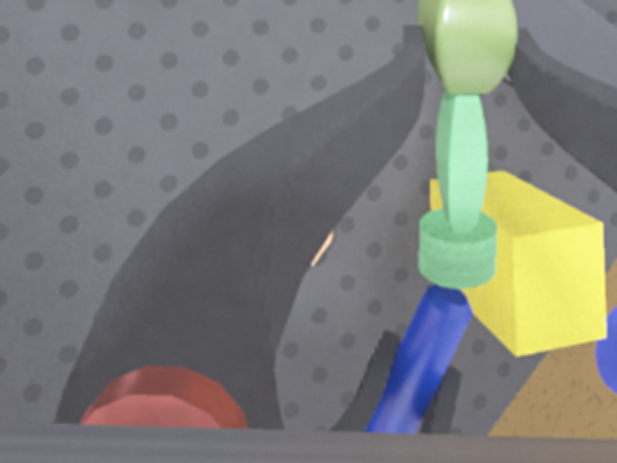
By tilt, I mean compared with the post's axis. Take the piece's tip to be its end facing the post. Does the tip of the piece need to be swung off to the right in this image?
No.
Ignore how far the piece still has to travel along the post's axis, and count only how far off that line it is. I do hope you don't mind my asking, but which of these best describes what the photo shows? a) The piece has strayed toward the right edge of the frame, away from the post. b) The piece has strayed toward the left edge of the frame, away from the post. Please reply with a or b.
b
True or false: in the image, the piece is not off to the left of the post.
False
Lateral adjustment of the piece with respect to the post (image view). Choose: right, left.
Right
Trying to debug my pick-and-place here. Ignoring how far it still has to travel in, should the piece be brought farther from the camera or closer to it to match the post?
Farther
